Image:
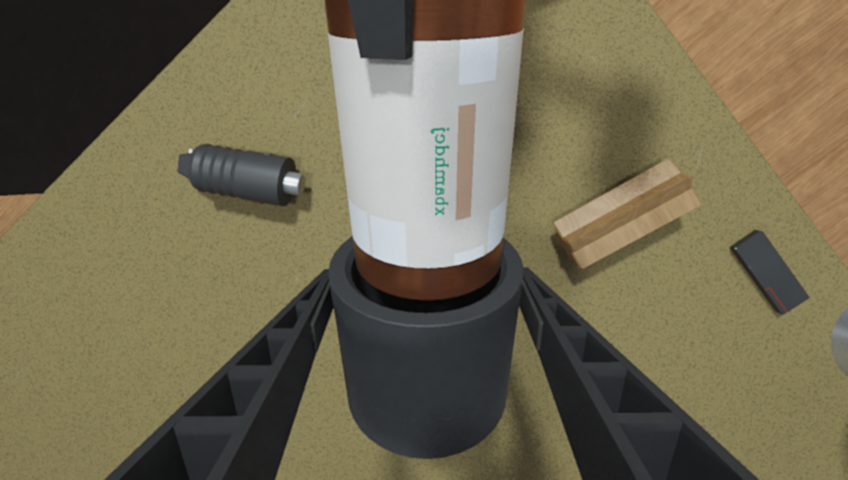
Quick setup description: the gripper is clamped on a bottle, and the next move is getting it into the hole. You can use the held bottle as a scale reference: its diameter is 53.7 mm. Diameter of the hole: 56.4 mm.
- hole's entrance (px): [425, 260]
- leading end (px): [428, 257]
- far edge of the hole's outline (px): [425, 224]
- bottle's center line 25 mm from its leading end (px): [427, 197]
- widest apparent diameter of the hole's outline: 151 px
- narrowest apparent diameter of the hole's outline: 84 px
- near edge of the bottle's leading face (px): [429, 300]
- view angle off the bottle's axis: 56°
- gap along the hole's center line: 1.2 mm
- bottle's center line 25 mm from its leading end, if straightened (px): [428, 197]
